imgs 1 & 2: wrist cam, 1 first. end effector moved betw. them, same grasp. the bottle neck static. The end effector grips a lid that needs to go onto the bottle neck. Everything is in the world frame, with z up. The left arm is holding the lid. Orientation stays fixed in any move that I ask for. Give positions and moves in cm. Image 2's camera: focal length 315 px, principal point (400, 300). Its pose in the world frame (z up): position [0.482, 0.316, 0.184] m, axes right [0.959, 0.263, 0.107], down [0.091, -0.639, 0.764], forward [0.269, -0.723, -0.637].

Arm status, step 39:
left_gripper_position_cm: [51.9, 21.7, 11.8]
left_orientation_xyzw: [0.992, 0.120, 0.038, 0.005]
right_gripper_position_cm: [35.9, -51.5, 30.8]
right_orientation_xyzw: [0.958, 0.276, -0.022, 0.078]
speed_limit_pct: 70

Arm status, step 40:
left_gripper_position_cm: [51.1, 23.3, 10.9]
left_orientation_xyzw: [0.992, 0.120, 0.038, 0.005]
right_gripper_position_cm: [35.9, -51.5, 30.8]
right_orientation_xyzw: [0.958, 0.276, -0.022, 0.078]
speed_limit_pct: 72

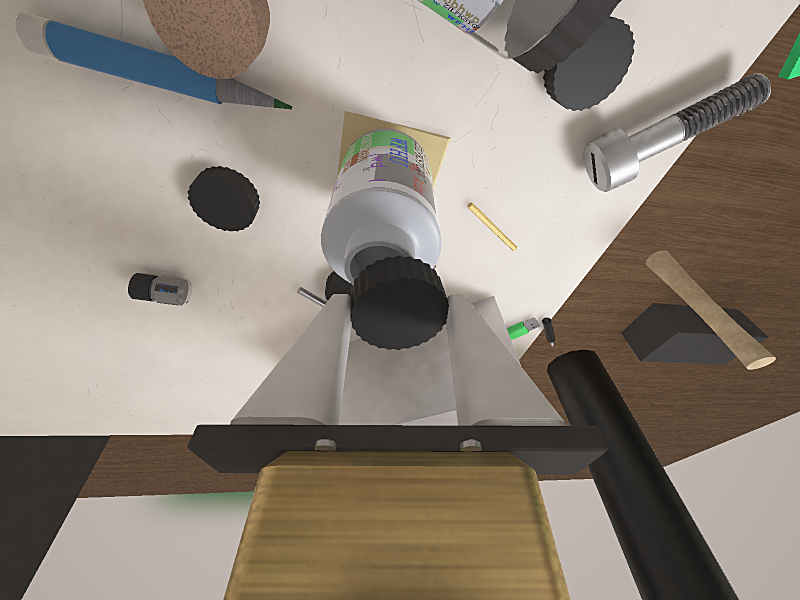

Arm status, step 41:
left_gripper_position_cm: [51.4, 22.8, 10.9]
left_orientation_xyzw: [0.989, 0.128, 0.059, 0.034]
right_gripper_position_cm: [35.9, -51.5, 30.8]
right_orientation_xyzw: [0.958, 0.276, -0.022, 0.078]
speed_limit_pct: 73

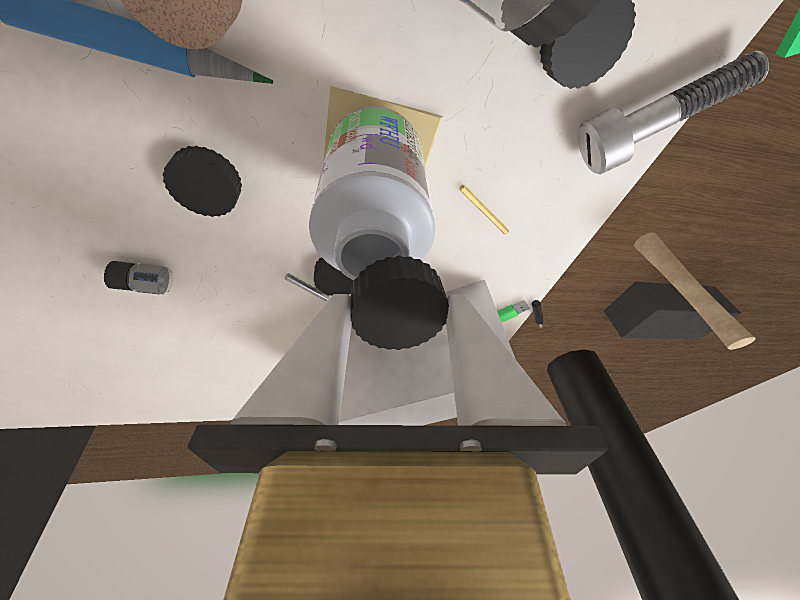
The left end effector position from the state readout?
[51.4, 22.8, 10.9]
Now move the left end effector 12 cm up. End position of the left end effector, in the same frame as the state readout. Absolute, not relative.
[51.4, 22.8, 22.9]
